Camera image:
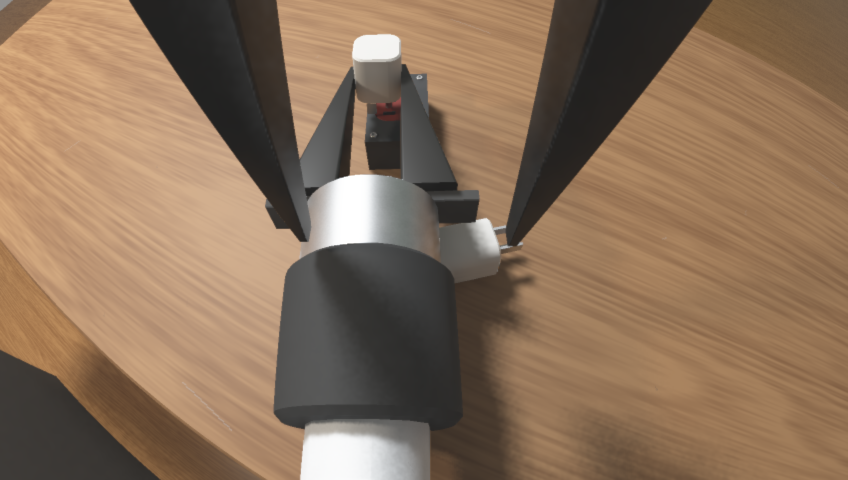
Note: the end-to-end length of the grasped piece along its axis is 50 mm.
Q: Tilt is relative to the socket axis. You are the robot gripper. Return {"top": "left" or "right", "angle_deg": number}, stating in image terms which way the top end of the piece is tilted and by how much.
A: {"top": "right", "angle_deg": 2}
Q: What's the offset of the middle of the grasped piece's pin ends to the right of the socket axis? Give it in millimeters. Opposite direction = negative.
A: -11.5
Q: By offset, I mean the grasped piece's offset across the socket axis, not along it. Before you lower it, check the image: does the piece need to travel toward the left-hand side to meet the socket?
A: No
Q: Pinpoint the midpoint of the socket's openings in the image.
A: (397, 106)
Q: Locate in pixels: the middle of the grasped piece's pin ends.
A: (380, 106)
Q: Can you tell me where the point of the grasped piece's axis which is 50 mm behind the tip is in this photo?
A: (377, 46)
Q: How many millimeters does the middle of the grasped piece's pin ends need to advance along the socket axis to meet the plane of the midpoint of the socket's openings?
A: 2.6 mm
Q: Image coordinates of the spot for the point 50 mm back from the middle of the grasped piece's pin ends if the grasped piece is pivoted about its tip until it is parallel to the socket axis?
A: (374, 46)
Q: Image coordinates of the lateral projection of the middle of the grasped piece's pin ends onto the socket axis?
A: (397, 103)
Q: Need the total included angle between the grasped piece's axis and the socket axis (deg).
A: 2°
